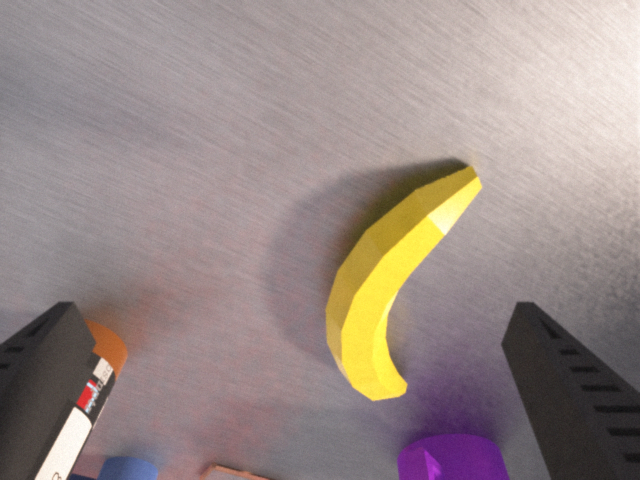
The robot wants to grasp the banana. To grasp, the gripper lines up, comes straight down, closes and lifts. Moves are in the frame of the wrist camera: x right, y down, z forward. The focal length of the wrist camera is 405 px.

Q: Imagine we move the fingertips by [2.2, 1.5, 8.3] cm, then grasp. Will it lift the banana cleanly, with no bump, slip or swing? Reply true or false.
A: true

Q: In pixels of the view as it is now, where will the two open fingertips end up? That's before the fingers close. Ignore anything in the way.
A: [238, 317] and [472, 318]

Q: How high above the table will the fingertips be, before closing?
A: 0.8 cm
